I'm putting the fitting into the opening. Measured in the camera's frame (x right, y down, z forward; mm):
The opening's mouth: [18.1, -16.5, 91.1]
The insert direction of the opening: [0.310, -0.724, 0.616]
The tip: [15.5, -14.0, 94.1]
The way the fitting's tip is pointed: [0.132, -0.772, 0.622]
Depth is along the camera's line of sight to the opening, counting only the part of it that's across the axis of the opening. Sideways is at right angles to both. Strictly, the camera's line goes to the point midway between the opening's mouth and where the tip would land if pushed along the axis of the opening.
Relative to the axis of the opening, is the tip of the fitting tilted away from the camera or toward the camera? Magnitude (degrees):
0°

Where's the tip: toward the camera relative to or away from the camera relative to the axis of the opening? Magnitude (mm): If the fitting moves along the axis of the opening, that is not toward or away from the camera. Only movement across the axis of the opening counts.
Away, 4.1 mm

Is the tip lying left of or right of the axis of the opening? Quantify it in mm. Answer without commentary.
Left, 2.0 mm

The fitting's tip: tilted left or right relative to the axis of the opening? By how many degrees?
Left, 11°
